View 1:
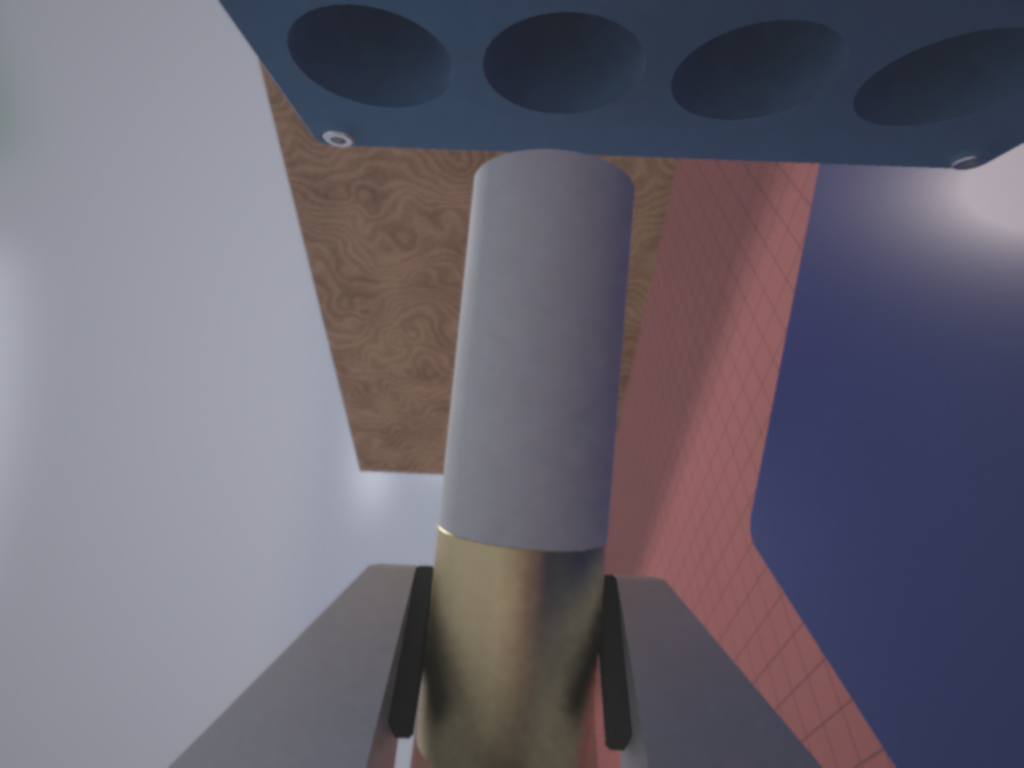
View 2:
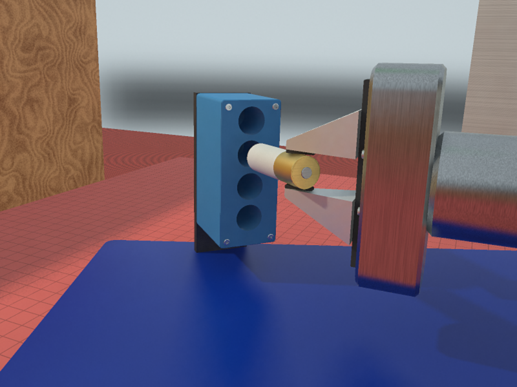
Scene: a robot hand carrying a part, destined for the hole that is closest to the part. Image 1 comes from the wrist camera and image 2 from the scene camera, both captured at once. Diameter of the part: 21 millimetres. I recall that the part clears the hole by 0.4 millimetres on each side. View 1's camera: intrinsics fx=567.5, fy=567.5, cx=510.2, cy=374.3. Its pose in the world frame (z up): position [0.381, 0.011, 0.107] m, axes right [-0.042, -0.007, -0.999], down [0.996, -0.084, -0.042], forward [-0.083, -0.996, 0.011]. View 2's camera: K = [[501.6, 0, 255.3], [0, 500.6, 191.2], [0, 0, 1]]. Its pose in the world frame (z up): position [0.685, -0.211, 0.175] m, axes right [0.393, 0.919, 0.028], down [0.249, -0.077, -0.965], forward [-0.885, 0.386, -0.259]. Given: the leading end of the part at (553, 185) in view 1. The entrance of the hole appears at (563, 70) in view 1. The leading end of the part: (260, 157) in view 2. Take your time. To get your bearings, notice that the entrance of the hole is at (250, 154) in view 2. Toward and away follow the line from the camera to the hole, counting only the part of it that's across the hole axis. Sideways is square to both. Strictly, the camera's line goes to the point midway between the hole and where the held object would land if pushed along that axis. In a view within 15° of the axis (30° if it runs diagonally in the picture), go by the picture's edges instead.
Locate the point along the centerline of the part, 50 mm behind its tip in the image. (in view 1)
(518, 572)

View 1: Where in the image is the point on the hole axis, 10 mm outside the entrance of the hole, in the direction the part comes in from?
(560, 140)

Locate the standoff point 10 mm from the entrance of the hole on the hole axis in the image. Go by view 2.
(255, 156)

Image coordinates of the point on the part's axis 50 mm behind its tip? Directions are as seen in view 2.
(291, 167)

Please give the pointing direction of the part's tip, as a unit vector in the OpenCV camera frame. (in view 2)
[-0.40, -0.20, 0.90]

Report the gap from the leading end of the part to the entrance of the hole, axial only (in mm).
16.5 mm

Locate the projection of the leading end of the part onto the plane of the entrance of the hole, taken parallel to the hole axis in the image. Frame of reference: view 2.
(251, 153)

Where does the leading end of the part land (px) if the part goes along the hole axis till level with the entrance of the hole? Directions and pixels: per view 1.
(558, 67)

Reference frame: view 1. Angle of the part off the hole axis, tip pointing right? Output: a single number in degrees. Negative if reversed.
3

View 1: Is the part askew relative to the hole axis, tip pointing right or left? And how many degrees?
Right, 3°

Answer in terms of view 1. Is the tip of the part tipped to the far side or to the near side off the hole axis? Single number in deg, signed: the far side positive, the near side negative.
1

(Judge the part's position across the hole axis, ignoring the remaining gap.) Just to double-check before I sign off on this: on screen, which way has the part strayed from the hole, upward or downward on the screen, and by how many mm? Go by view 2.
Upward, 0.9 mm

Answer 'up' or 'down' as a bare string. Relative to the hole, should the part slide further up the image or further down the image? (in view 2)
down

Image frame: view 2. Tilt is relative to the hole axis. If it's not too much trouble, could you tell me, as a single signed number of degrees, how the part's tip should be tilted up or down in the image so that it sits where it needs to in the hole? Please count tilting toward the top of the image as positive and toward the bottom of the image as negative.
+3°

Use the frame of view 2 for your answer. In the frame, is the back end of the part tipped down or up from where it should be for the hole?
up
